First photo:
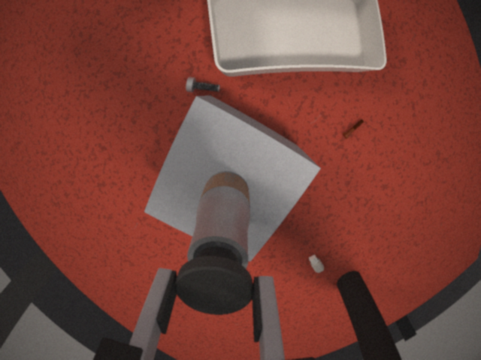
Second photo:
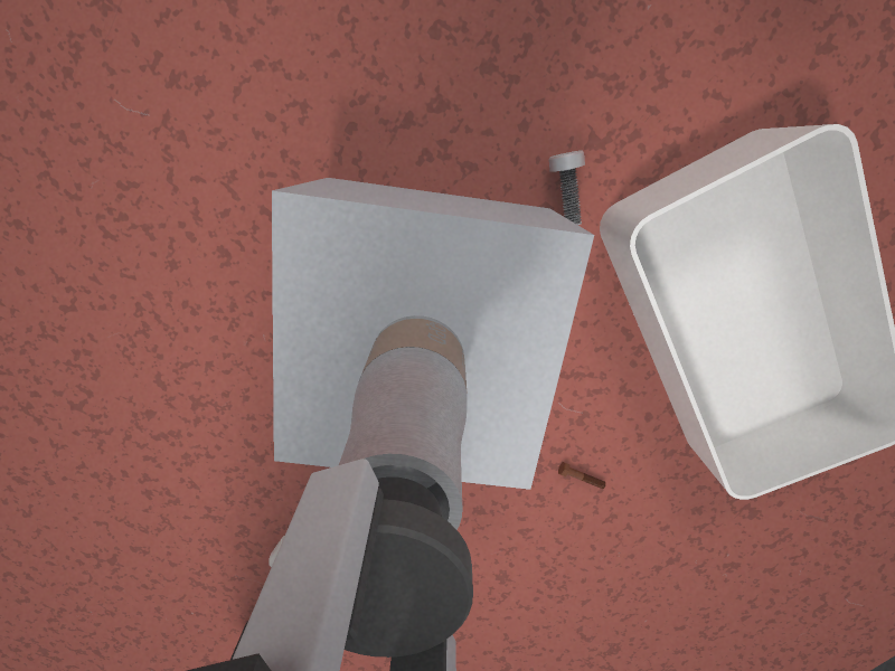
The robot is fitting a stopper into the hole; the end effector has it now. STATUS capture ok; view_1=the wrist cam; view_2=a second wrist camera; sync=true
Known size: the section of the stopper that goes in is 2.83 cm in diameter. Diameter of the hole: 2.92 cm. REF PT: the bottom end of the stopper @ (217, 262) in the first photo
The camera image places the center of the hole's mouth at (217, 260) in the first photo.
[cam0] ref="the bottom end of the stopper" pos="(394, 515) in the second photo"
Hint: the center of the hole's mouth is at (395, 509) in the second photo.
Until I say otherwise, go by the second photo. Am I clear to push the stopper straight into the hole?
Yes. It's lined up and straight, so slide it straight in.
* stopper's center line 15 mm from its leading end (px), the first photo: (215, 281)
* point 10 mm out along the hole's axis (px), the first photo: (216, 272)
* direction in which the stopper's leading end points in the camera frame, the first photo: [0.00, -0.38, 0.93]
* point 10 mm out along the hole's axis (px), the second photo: (390, 539)
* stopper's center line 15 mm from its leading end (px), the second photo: (386, 562)
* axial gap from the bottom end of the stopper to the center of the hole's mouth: 1.9 mm
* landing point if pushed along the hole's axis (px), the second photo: (395, 509)
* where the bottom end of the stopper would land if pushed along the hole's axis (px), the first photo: (217, 260)
